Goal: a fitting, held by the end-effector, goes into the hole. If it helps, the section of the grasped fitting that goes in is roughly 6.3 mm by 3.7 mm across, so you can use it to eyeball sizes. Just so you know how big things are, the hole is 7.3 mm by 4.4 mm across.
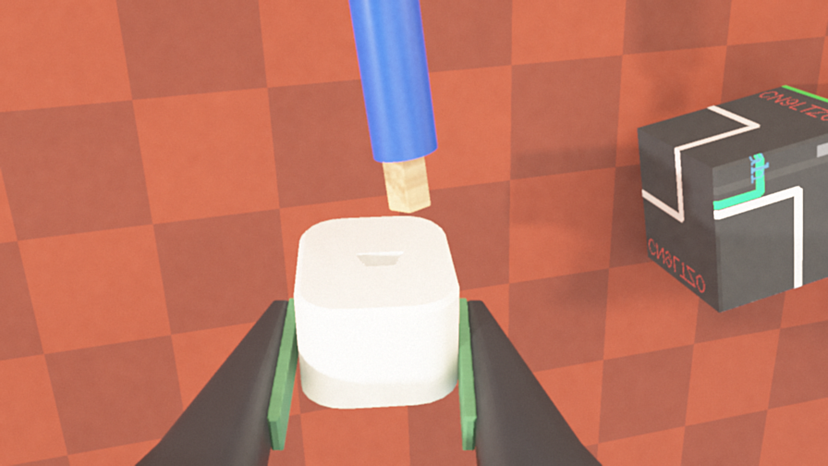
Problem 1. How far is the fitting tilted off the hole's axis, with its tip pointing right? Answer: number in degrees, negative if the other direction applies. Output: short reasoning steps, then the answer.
Tip at [413, 206]
20 mm back along its center line: [395, 78]
If it were straight, that would be at [412, 78]
The difference has a component of 16.7 px left
At about 6.95 px/mm, that's 16.7 / 6.95 = 2.4 mm
Its back end leans asin(2.4 / 20) = 7° that way, so its tip points right
Final answer: 7
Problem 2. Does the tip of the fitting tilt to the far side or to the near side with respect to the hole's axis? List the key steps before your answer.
Tip at [413, 206]
20 mm back along its center line: [395, 78]
If it were straight, that would be at [412, 78]
The difference has a component of 1.5 px to the far side
At about 1.77 px/mm, that's 1.5 / 1.77 = 0.8 mm
Its back end leans asin(0.8 / 20) = 2° that way, so its tip points to the near side
Final answer: near side
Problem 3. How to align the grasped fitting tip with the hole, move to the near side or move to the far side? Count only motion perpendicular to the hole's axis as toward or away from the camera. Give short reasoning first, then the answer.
Tip at [413, 206], hole at [379, 259]
Gap along the axis ≈ 7.9 mm
Pushed straight in, it lands at [414, 252]
Its miss has a component of 5.6 px to the far side
Scale that way ≈ 2.84 px/mm
Offset = 5.6 / 2.84 = 2.0 mm
Final answer: near side
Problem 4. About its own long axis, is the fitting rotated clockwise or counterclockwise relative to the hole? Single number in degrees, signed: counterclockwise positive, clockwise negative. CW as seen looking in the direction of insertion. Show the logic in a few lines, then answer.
Across its tip, its midline runs from [396, 212] to [430, 200]
Matched to the hole, that would run from [393, 209] to [433, 203]
So it's rolled about 30° counterclockwise
Final answer: 30
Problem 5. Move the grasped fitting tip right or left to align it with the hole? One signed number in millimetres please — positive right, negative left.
-5.4
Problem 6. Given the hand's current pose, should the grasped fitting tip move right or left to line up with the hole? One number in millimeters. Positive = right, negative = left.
-5.4
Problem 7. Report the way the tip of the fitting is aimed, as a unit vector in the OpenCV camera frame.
[0.13, 0.92, 0.38]
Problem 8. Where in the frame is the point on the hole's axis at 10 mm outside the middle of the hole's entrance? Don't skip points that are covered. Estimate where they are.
[377, 199]
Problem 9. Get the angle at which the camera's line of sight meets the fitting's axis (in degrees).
69°
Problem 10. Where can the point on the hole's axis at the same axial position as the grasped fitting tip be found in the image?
[378, 212]
